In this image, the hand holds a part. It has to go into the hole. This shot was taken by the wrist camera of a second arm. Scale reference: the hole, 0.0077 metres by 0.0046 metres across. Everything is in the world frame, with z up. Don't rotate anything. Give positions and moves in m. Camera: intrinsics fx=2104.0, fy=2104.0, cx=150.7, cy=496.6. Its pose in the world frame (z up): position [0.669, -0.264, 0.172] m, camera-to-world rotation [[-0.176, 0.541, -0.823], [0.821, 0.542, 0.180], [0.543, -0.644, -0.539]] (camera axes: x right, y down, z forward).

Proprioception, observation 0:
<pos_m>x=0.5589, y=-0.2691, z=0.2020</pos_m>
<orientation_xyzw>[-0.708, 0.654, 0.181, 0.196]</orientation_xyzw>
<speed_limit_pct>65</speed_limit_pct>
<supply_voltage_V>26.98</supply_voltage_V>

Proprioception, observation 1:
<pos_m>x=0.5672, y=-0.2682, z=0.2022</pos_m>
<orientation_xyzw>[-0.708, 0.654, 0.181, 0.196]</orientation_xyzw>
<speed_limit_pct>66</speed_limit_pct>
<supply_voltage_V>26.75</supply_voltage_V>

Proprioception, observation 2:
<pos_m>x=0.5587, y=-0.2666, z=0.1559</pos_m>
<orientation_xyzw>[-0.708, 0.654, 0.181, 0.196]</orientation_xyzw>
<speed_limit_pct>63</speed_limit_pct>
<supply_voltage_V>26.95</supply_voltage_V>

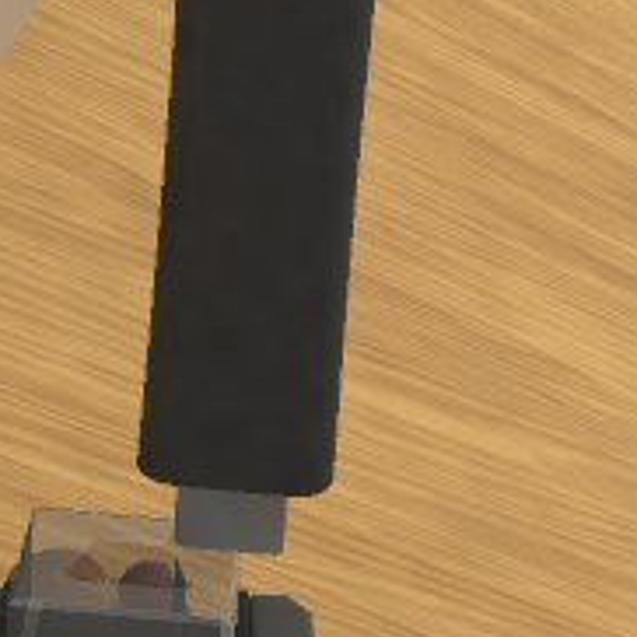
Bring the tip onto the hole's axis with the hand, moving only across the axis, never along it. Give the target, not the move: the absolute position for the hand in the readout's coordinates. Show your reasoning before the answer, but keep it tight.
Now at x=0.5587, y=-0.2666, z=0.1559
Move by x=0.0029, y=-0.0052, z=-0.0031
x: 0.5587 + 0.0029 = 0.5616
y: -0.2666 - 0.0052 = -0.2718
z: 0.1559 - 0.0031 = 0.1528
=> x=0.5616, y=-0.2718, z=0.1528
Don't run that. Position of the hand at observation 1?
x=0.5672, y=-0.2682, z=0.2022
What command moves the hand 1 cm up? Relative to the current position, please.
x=0.0000, y=0.0000, z=0.0100
